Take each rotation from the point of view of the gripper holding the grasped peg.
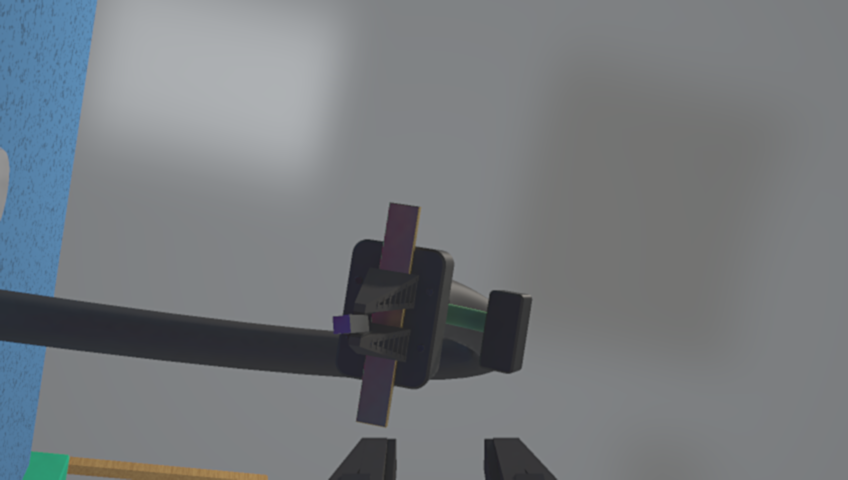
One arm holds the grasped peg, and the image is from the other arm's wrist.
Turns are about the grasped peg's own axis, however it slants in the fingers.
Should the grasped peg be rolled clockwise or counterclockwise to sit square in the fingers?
Counterclockwise
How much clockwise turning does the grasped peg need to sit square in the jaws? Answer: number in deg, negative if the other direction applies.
-15
